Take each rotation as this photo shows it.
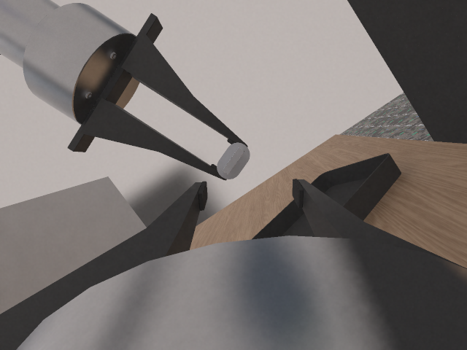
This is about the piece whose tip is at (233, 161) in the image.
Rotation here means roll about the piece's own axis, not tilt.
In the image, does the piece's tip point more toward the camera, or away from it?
Toward
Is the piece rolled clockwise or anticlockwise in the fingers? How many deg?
Clockwise, 3 degrees
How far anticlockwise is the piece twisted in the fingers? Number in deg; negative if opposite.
-3
